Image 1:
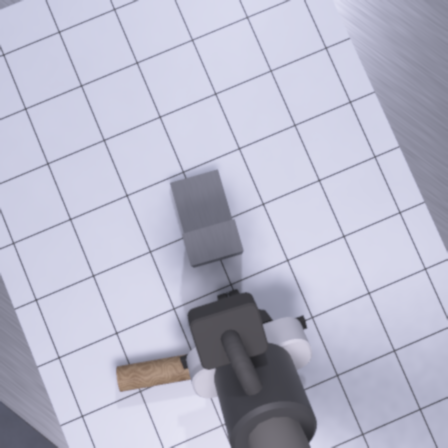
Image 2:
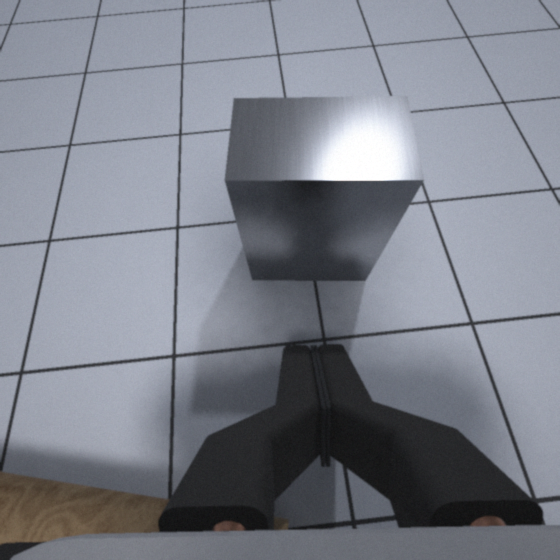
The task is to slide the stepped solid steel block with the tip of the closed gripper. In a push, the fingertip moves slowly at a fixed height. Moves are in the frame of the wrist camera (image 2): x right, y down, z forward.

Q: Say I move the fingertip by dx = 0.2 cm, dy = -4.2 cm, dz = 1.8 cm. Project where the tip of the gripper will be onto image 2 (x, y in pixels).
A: [314, 246]

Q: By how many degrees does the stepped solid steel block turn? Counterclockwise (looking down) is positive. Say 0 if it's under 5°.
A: 0

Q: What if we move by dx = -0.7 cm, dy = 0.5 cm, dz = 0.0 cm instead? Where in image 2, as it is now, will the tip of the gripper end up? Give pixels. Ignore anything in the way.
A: [293, 384]
